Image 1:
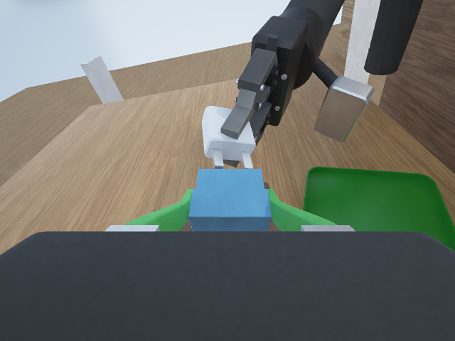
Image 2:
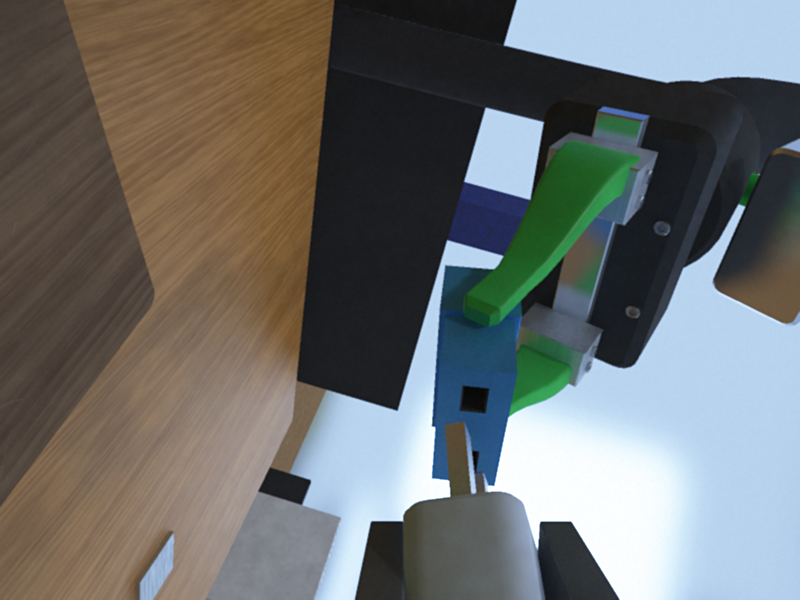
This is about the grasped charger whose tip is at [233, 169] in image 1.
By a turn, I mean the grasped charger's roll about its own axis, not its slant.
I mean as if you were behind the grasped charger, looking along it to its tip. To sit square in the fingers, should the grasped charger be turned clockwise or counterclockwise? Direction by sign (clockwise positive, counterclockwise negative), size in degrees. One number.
16.2
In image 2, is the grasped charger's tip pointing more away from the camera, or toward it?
away
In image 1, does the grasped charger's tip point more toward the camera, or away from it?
toward
